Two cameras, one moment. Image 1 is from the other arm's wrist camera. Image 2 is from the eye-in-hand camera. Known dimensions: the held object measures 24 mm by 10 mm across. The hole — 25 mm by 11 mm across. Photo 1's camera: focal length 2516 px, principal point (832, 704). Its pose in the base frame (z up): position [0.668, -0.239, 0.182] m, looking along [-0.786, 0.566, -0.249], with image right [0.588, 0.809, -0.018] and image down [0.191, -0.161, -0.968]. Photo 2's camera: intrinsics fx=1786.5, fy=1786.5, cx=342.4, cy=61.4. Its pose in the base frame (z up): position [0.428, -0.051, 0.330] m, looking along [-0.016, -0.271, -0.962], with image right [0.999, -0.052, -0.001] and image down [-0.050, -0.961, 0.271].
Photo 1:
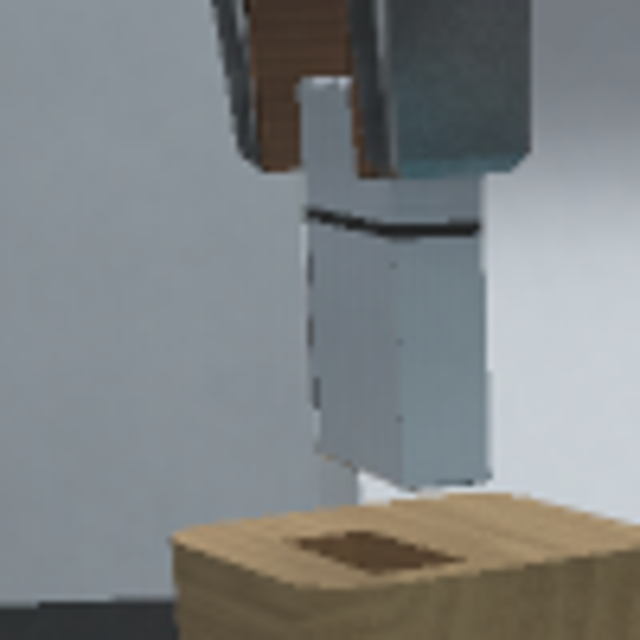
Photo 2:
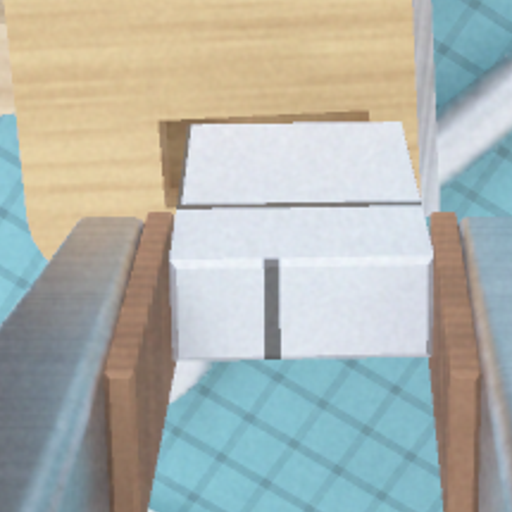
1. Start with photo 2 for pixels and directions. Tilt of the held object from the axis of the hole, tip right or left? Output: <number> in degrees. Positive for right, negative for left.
-2.5
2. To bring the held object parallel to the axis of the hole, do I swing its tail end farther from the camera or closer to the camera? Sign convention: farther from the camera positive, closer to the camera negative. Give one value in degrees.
0.3
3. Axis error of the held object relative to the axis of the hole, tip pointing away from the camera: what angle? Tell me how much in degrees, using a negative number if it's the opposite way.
0.3
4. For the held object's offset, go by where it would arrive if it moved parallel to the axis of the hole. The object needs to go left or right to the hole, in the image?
Left
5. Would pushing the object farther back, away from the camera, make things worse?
No
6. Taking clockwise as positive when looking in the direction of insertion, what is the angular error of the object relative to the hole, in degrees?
3.0°
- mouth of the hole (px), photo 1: (371, 551)
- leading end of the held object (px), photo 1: (402, 470)
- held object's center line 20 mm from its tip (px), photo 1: (394, 286)
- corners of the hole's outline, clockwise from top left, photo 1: (278, 541), (367, 530), (468, 561), (376, 574)
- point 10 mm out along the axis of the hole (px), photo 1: (365, 462)
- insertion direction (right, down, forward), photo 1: [0.02, 0.97, 0.25]
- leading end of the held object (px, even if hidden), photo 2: (294, 163)
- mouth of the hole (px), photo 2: (266, 159)
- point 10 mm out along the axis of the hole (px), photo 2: (262, 188)
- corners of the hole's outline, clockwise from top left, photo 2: (157, 120), (369, 110), (373, 198), (165, 208)
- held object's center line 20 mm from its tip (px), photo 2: (298, 227)
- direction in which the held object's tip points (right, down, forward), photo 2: [-0.04, -0.27, 0.96]
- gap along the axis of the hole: 9.3 mm
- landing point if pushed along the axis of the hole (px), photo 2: (296, 137)
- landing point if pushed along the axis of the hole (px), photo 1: (407, 553)
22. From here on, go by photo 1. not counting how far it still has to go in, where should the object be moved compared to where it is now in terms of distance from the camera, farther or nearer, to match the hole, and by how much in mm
farther, 2.3 mm
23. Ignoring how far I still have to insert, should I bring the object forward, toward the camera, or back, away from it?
I should bring it back.
